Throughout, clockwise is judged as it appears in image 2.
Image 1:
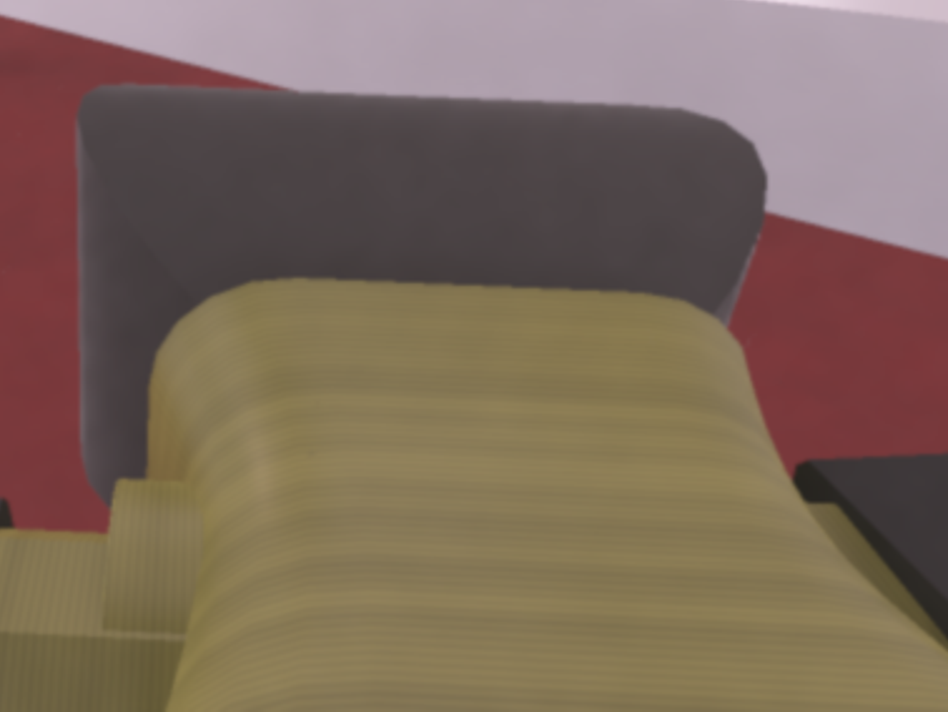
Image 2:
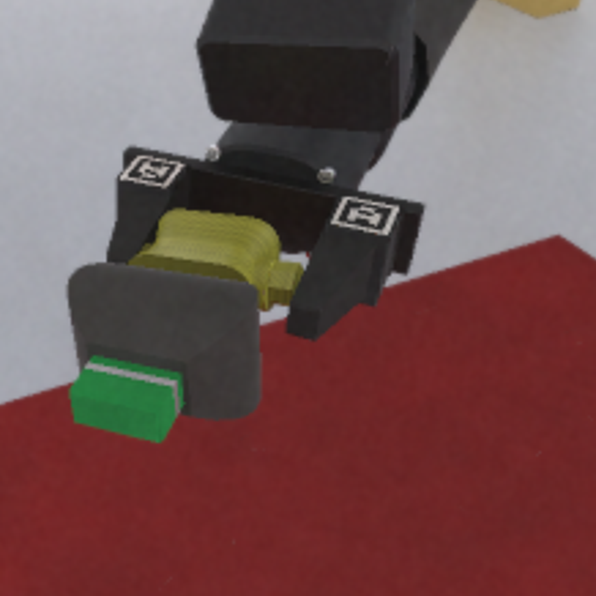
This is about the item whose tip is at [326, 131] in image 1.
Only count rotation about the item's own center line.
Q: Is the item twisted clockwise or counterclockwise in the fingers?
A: Counterclockwise
